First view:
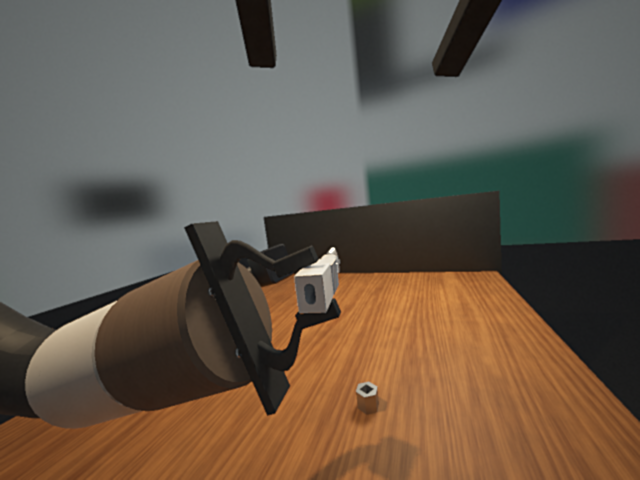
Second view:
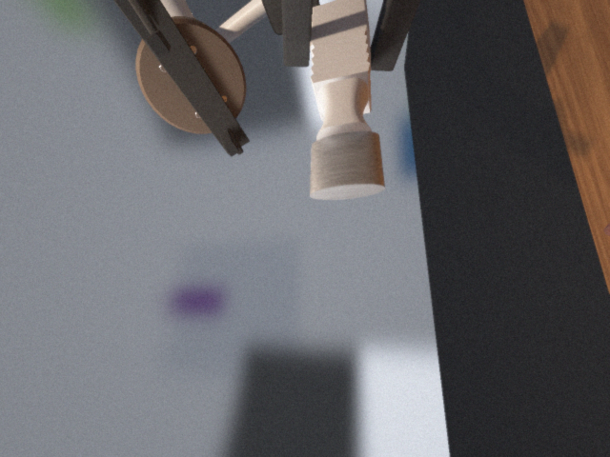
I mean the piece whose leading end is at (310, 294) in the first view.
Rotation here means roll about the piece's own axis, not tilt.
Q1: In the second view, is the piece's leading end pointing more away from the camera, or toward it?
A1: Away
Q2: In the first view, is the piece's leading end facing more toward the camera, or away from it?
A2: Toward
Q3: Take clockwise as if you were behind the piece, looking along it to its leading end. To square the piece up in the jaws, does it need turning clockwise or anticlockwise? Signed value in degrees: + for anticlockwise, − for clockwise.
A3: -17.6
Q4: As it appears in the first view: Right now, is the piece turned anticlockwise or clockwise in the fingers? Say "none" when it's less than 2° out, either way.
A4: Clockwise
